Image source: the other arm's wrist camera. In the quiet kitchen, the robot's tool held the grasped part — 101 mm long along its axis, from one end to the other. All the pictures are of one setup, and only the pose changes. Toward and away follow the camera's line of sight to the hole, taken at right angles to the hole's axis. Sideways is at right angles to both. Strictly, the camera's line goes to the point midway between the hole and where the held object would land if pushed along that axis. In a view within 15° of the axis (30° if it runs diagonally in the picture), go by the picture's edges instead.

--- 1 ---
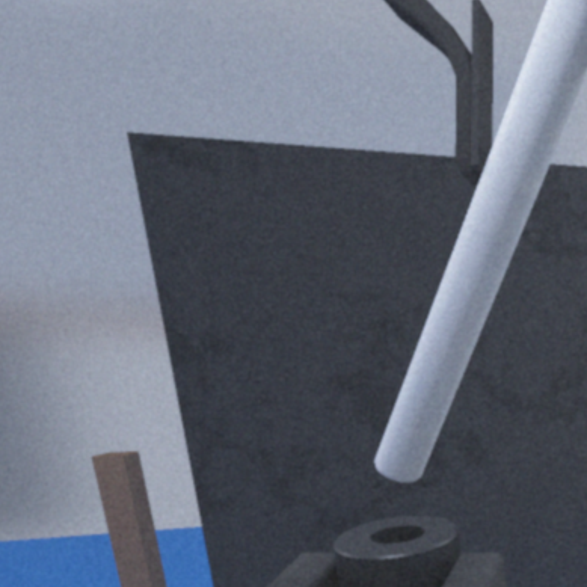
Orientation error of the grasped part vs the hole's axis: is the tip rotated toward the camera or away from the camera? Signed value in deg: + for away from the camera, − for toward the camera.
17
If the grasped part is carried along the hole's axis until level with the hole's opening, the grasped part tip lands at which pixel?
[404, 530]
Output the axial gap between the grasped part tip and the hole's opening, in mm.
13 mm

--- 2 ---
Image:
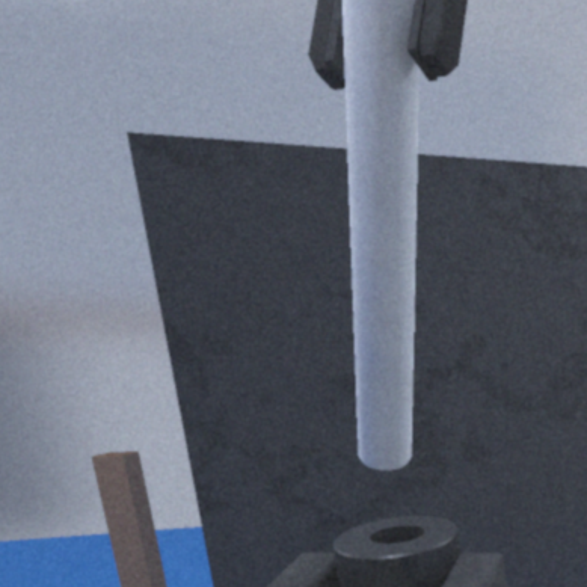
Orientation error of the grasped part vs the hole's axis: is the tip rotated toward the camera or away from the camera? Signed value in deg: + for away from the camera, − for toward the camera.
19
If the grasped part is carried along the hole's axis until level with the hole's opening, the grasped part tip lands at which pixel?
[396, 541]
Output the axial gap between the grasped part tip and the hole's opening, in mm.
18 mm

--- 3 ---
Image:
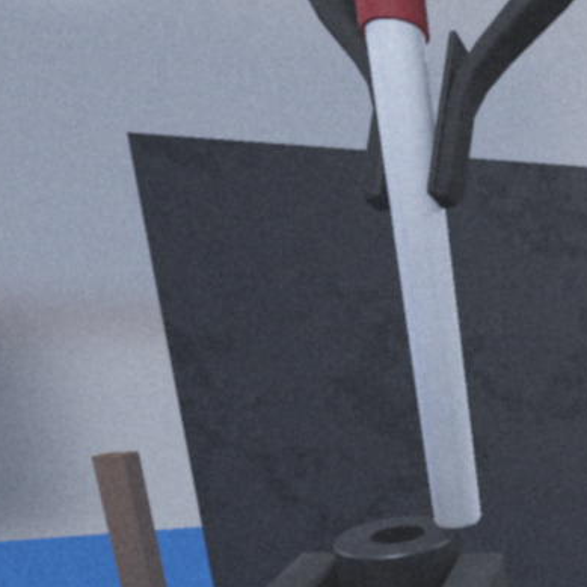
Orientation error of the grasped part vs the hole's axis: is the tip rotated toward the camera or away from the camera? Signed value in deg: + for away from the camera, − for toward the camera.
-1
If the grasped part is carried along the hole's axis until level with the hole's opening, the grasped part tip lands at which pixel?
[459, 529]
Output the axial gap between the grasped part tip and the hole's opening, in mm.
2 mm

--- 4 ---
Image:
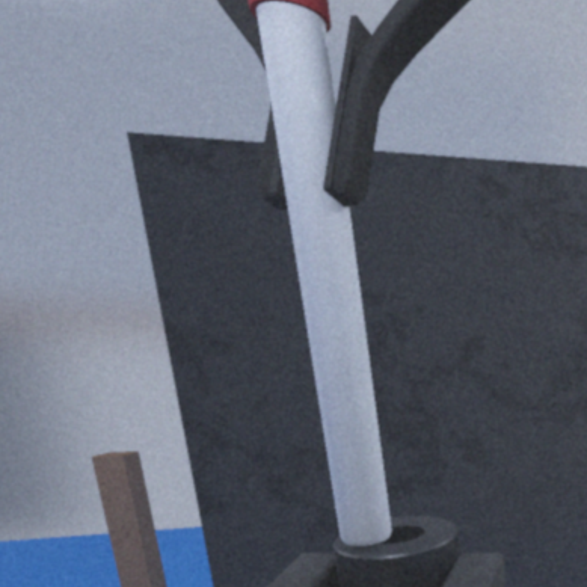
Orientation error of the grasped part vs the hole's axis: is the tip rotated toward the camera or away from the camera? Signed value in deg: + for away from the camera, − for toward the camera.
0
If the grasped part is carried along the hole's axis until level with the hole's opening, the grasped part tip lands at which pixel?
[367, 541]
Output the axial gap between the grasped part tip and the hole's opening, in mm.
1 mm

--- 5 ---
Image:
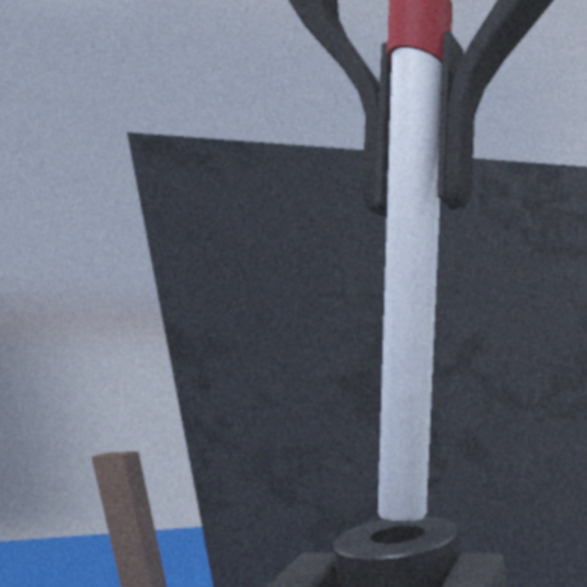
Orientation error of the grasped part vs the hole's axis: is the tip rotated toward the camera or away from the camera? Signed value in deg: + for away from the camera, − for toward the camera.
-6
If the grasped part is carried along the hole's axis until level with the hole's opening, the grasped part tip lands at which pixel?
[404, 530]
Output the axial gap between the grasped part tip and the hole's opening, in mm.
3 mm

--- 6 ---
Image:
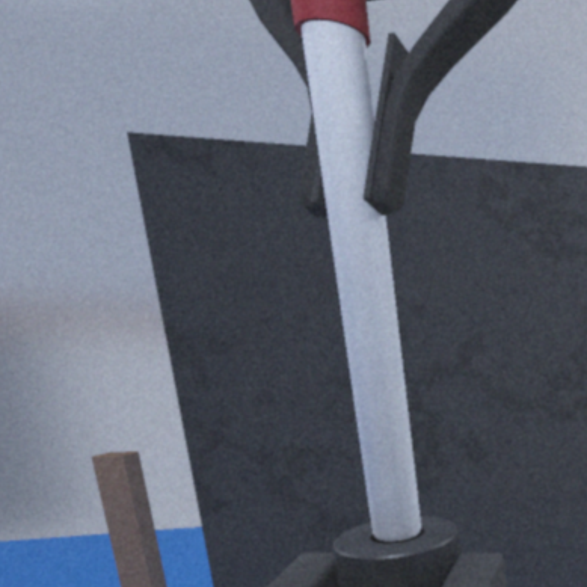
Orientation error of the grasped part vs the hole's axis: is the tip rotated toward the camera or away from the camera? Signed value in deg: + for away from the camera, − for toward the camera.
0
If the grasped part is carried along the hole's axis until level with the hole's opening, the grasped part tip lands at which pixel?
[397, 534]
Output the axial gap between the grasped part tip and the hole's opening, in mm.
0 mm

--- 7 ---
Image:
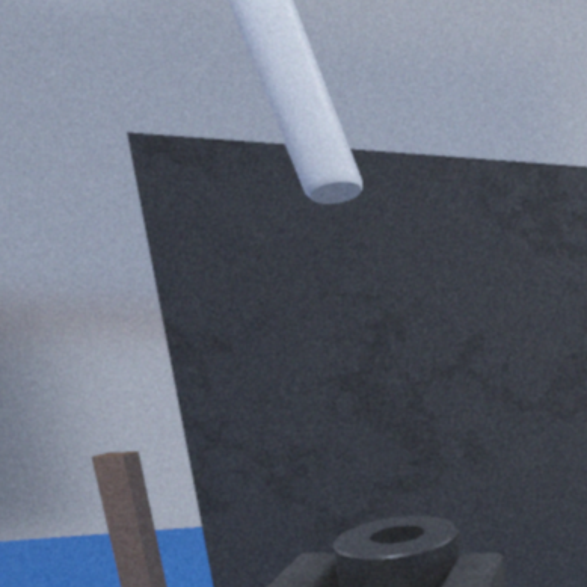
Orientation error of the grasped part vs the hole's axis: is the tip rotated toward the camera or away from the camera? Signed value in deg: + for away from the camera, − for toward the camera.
-11
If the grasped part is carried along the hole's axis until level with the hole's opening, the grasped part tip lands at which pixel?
[383, 541]
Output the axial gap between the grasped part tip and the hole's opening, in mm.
65 mm

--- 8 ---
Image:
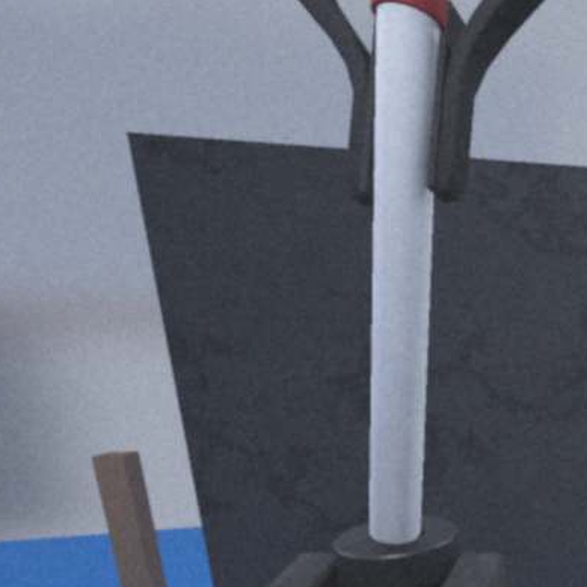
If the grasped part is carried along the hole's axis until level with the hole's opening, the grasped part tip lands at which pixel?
[395, 543]
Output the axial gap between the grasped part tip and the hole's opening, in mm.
2 mm
